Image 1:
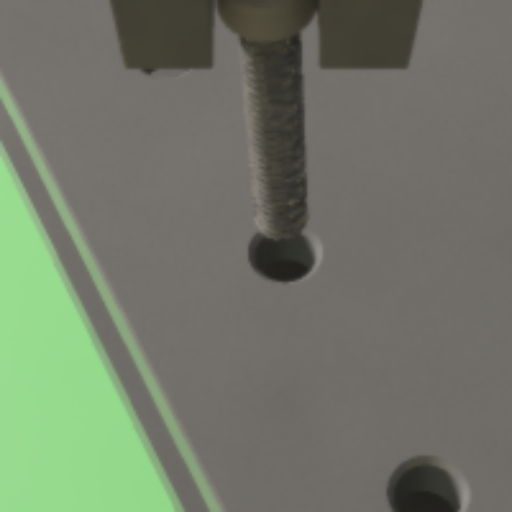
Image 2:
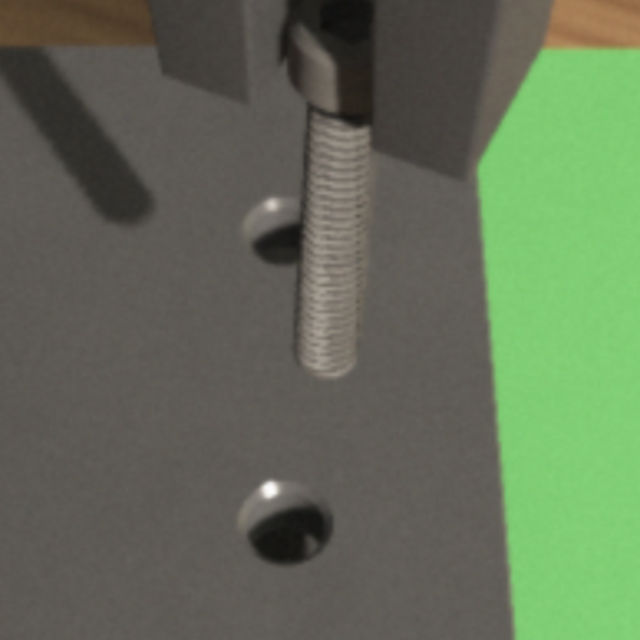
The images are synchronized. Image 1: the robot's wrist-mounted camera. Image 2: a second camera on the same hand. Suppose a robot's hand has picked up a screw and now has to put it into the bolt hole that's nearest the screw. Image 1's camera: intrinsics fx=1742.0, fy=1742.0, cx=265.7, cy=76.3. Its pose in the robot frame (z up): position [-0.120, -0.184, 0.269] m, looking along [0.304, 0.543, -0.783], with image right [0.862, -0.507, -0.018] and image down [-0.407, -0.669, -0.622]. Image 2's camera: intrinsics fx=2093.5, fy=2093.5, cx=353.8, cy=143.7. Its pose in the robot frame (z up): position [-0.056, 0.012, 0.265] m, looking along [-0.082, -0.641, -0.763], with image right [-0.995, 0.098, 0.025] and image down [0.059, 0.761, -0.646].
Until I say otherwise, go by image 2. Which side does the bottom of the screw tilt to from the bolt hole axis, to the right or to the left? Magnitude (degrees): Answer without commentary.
2° left
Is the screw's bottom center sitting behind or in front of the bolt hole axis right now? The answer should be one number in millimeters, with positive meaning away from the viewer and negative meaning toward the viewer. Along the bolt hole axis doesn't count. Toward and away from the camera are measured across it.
+6.6
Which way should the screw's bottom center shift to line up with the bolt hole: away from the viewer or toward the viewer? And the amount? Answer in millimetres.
6.6 mm toward
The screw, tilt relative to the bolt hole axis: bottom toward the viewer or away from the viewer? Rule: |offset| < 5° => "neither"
neither
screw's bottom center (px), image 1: (281, 217)
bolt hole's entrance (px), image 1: (285, 252)
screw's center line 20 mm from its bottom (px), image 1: (274, 109)
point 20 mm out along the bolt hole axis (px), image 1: (283, 153)
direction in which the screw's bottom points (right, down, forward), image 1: [0.04, 0.60, 0.80]
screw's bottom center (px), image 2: (325, 352)
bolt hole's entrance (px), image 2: (285, 523)
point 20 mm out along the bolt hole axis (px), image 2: (285, 404)
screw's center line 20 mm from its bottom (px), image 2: (337, 209)
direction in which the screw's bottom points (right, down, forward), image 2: [-0.06, 0.66, 0.75]
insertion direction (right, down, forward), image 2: [-0.02, 0.65, 0.76]
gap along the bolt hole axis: 18.4 mm
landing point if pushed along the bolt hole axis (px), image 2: (322, 462)
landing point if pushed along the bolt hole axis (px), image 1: (283, 306)
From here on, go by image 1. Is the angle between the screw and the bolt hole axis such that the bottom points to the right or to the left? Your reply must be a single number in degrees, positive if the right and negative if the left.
+1
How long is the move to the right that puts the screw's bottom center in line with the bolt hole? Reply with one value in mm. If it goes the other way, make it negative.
+0.4
